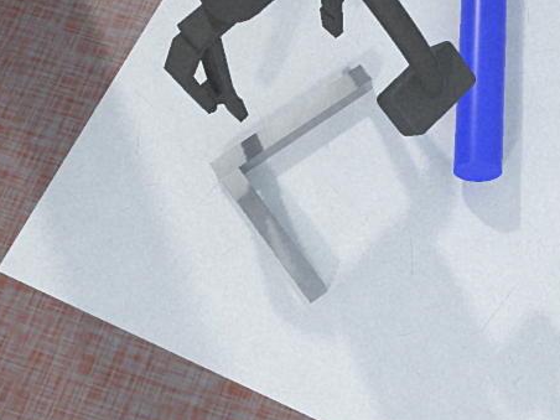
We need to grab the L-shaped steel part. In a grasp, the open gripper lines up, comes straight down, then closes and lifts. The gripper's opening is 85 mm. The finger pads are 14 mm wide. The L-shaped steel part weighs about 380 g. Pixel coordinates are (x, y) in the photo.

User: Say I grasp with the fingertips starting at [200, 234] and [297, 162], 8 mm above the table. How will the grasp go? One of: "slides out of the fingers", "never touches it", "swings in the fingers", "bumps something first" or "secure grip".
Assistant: secure grip
